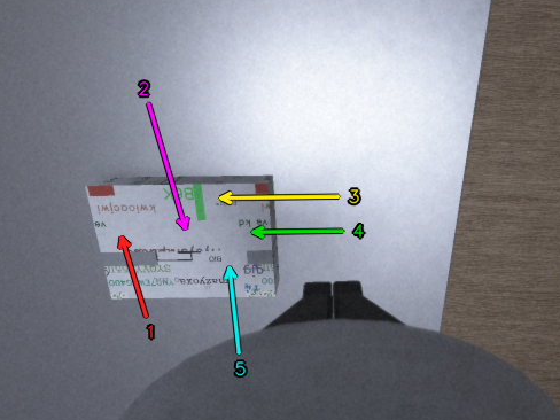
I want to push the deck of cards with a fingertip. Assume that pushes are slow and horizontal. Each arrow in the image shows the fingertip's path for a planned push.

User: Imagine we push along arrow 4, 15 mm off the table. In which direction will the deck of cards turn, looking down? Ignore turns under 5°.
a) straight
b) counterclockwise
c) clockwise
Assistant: a
